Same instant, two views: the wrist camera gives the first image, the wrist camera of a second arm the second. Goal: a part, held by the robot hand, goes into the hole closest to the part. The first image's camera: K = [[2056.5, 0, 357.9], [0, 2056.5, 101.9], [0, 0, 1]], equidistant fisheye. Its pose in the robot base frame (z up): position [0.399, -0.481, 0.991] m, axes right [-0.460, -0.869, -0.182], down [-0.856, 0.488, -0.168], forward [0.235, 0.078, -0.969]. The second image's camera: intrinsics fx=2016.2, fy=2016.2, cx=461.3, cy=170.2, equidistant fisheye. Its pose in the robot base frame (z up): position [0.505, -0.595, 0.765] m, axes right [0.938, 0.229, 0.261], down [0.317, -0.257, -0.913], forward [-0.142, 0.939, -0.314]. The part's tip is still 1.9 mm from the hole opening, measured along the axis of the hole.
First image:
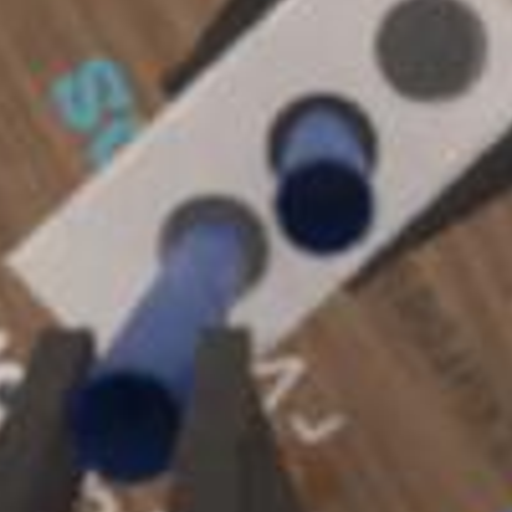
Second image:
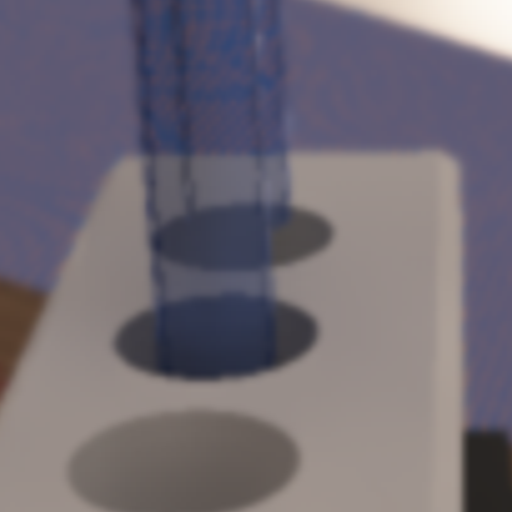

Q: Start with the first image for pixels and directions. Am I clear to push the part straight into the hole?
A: Yes. It's lined up and straight, so slide it straight in.
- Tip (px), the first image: [213, 252]
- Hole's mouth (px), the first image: [213, 250]
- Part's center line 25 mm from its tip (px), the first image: [205, 270]
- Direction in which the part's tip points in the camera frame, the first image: [-0.02, -0.02, 1.00]
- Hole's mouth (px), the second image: [242, 236]
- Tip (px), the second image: [239, 216]
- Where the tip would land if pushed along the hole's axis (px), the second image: [240, 236]
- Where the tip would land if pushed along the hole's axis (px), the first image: [214, 250]
